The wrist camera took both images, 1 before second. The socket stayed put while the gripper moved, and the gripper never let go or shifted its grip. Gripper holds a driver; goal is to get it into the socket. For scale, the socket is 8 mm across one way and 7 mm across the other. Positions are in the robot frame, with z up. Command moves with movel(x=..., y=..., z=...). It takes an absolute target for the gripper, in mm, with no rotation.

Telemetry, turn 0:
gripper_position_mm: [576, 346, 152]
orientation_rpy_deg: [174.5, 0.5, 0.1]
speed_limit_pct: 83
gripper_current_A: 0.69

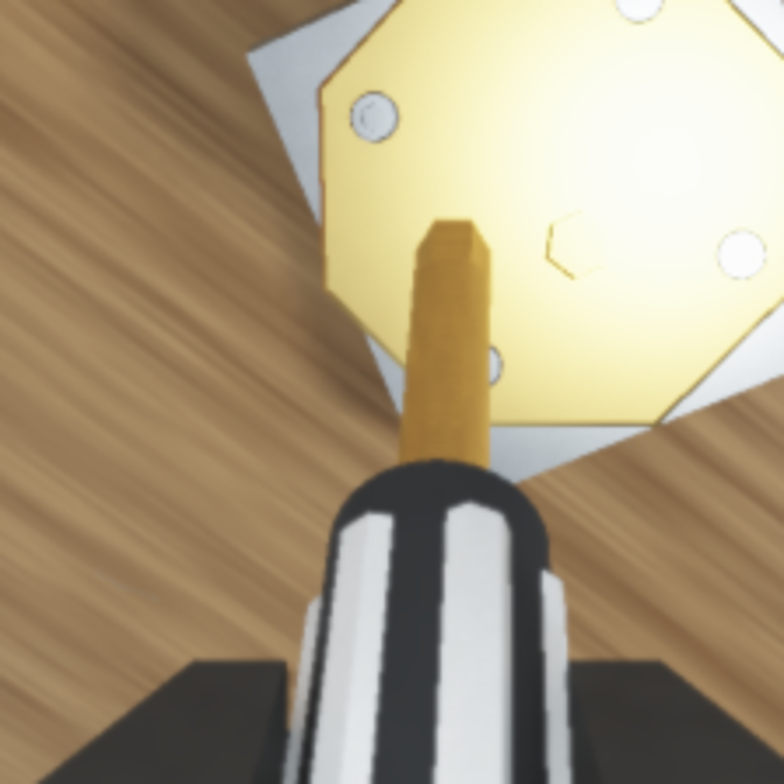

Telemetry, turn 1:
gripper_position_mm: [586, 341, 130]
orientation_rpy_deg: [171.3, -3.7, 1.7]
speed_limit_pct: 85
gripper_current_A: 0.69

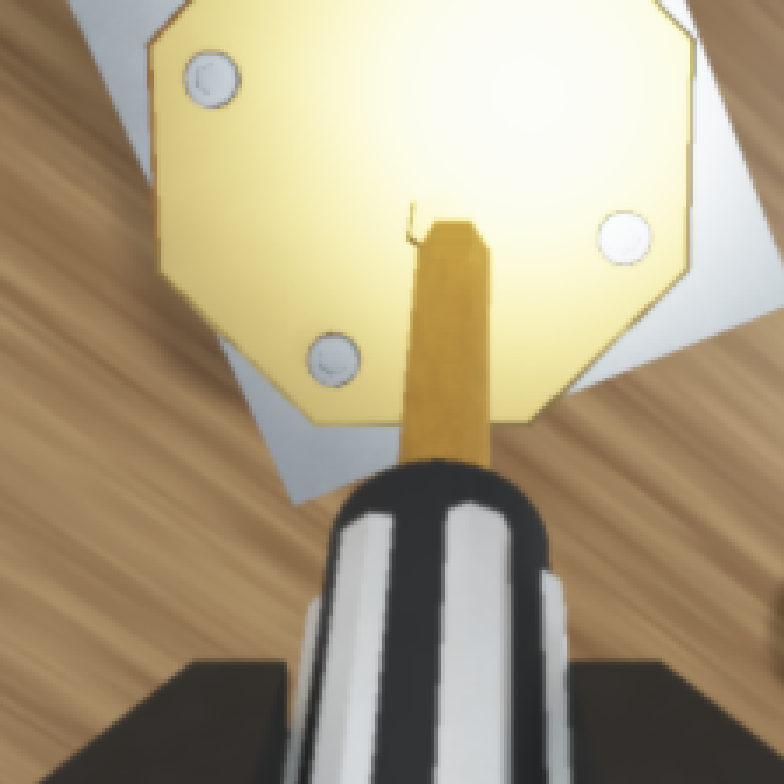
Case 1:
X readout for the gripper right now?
586 mm
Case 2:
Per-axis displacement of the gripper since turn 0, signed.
[10, -5, -22]
